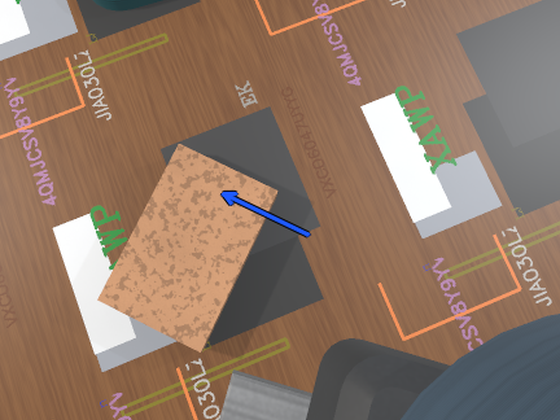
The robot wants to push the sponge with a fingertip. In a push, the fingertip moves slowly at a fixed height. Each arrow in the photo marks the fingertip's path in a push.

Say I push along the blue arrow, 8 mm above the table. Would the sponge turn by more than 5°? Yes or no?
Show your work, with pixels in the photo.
The push goes from (307, 234) to (223, 194).
In the photo, it goes mostly left.
The center of mass is at (191, 245).
The push's line passes above the center of mass.
Pushing left, above the center of mass, turns it counterclockwise.
Answer: Yes
